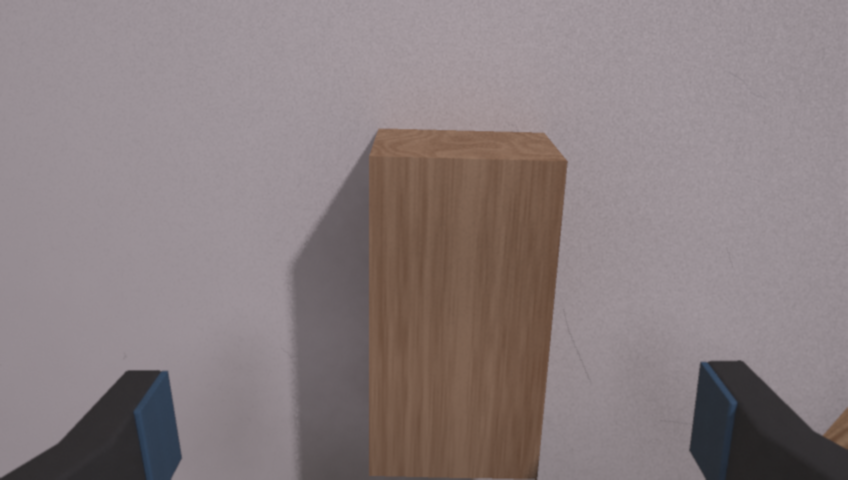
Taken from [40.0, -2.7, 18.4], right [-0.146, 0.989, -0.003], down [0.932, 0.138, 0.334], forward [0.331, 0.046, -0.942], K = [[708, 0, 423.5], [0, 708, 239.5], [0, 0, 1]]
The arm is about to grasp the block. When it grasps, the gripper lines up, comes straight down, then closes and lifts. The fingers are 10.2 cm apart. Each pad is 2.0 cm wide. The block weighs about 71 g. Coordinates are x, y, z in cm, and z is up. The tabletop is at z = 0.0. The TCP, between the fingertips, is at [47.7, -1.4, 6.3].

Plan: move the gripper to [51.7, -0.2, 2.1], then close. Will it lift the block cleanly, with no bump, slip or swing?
Yes.

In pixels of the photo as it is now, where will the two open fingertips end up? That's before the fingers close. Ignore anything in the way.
[266, 457] and [641, 451]

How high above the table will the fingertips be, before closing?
2.1 cm
